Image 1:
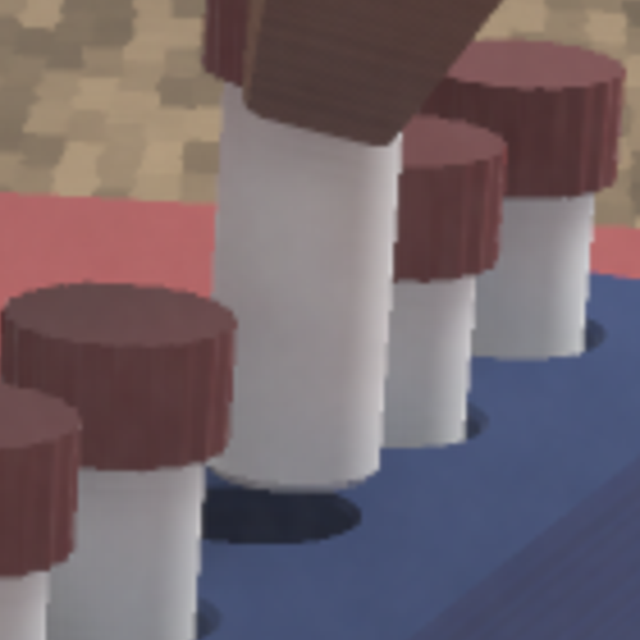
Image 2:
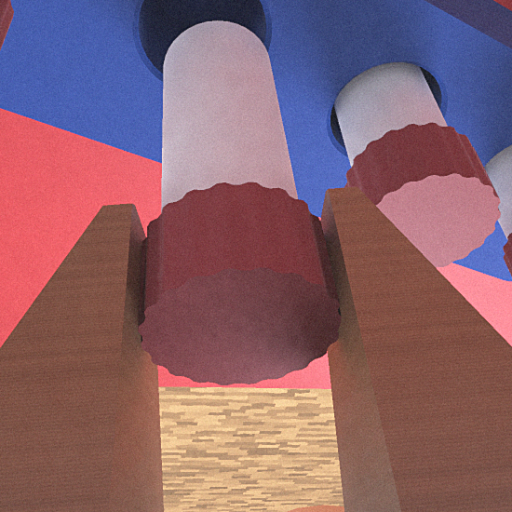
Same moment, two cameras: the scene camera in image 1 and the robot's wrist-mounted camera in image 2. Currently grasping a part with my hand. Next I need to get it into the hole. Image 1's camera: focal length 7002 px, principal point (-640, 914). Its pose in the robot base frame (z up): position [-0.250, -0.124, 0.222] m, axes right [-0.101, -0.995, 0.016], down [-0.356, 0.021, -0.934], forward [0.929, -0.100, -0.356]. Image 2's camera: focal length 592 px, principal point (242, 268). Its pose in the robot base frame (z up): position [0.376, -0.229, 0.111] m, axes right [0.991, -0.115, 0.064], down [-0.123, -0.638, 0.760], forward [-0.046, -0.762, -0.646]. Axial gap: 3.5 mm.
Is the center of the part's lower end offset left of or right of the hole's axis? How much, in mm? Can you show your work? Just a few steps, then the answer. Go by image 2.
Tip at (217, 69), hole at (203, 34)
Gap along the axis ≈ 3.5 mm
Pushed straight in, it lands at (216, 57)
Its miss has a component of 12.0 px right
Scale that way ≈ 6.34 px/mm
Offset = 12.0 / 6.34 = 1.9 mm
=> right, 1.9 mm

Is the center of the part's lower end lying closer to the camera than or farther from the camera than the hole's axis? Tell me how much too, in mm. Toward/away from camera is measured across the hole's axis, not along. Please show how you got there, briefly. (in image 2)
Image 2: tip at (217, 69), hole at (203, 34)
Image 1: tip at (289, 469), hole at (247, 509)
Let g be the gap along the axis, d the offset away from image 2's camera, and s the offset to the right in image 2
s ≈ 1.9 mm
In image 2 it looks 5.2 mm out along the axis: 0.47 g + 0.88 d - 0.02 s = 5.2
In image 1 it looks 4.0 mm out along the axis: 0.95 g + 0.04 d + 0.29 s = 4.0
Solving: g = 3.5 mm, d = 4.1 mm
=> farther, 4.1 mm

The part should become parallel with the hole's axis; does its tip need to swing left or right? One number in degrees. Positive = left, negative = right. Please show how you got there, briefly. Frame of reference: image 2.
Tip at (217, 69)
50 mm back along its center line: (241, 333)
If it were straight, that would be at (234, 334)
The difference has a component of 7.1 px right
At about 9.79 px/mm, that's 7.1 / 9.79 = 0.7 mm
Its rear end leans asin(0.7 / 50) = 1° that way, so its tip points left
=> -1
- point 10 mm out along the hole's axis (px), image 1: (253, 408)
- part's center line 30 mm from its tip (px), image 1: (309, 160)
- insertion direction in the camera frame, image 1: [-0.02, 0.93, 0.36]
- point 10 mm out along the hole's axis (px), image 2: (204, 69)
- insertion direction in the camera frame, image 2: [-0.06, -0.76, 0.65]
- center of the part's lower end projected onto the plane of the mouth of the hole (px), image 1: (287, 504)

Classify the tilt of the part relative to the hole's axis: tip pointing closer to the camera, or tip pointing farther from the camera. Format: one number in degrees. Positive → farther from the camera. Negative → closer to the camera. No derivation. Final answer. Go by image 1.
-1
